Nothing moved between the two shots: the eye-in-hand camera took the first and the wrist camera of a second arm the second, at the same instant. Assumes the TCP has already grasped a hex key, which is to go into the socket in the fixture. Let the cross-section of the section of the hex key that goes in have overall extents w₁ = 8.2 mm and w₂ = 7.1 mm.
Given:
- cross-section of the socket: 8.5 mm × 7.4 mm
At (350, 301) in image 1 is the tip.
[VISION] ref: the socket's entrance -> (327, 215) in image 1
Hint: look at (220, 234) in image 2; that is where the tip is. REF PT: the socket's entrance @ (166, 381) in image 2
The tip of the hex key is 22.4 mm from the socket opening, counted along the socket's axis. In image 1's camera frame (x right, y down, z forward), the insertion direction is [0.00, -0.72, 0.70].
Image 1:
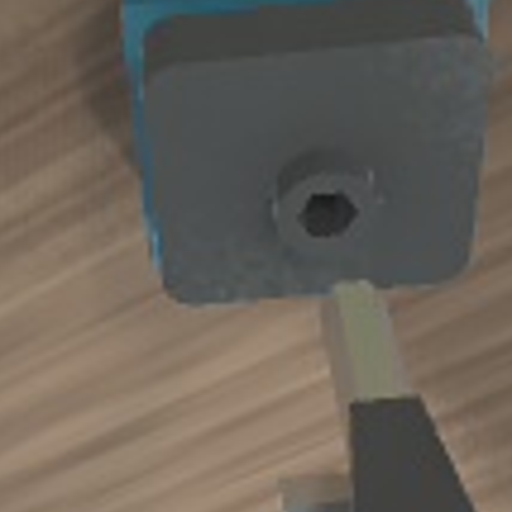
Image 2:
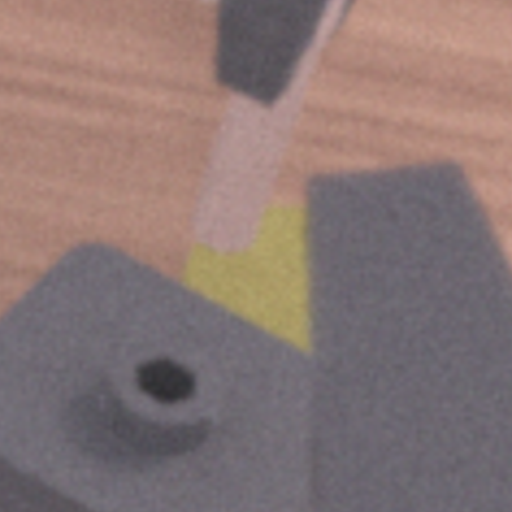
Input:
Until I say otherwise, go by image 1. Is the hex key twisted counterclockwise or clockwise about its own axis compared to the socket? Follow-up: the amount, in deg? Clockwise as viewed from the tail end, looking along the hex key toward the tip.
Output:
Counterclockwise, 2°

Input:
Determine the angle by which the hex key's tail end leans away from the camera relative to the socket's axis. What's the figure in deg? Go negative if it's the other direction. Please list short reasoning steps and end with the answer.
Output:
If it were straight, the hex key would be seen about 43° from end-on
It's seen about 40° from end-on
Its tail end leans 43 - 40 = 3° towards the camera, so its tip points away from the camera
Answer: -3

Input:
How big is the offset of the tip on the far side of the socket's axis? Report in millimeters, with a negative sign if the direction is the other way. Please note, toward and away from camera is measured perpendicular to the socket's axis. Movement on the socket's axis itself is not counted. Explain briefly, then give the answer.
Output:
Image 1: tip at (350, 301), socket at (327, 215)
Image 2: tip at (220, 234), socket at (166, 381)
Let g be the gap along the axis, d the offset away from image 1's camera, and s the offset to the right in image 1
s ≈ 0.6 mm
In image 1 it looks 11.1 mm out along the axis: 0.62 g + 0.78 d = 11.1
In image 2 it looks 18.6 mm out along the axis: 0.71 g - 0.69 d - 0.09 s = 18.6
Solving: g = 22.6 mm, d = -3.8 mm
Answer: -3.8
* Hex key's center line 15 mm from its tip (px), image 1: (369, 382)
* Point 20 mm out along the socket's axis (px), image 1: (347, 310)
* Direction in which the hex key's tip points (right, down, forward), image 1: [0.00, -0.68, 0.74]
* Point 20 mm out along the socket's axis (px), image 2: (201, 266)
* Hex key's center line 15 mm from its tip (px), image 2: (252, 137)
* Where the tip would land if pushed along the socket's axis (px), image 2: (180, 364)
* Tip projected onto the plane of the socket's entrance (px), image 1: (327, 193)
